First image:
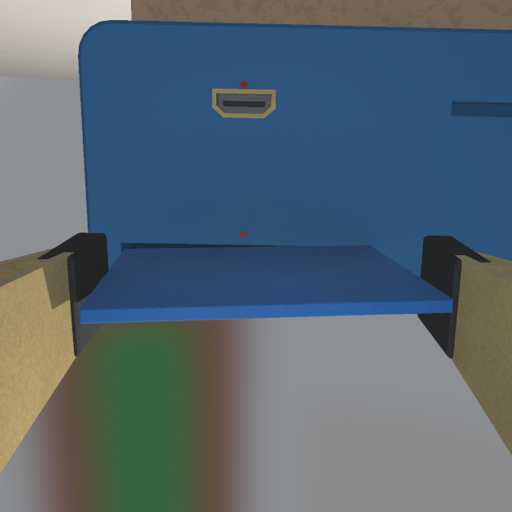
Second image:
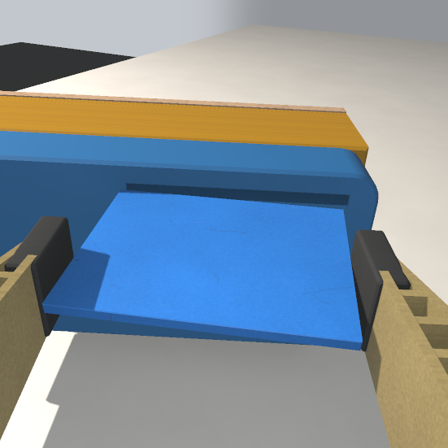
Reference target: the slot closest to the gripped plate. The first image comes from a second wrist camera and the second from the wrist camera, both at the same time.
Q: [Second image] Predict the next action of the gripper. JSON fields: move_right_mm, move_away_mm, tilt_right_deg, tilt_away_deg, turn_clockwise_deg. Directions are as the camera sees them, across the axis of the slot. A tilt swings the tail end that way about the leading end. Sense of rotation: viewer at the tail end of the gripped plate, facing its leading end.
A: {"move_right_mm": 2.4, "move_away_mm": -0.9, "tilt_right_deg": 6, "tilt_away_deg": -3, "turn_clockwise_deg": 1}
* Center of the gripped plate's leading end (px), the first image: (250, 251)
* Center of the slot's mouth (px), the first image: (242, 251)
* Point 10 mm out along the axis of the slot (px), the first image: (240, 260)
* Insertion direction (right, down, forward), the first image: [-0.01, -0.23, 0.97]
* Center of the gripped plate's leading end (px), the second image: (229, 202)
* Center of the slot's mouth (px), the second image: (237, 195)
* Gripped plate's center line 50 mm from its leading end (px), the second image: (200, 313)
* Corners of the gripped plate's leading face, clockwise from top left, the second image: (121, 189), (342, 209), (340, 216), (122, 196)
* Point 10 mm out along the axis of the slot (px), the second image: (237, 209)
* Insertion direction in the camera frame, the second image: [0.04, -0.52, 0.86]
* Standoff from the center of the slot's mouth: 3.7 mm
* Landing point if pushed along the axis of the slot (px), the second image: (229, 197)
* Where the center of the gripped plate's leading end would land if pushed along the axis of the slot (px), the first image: (250, 248)
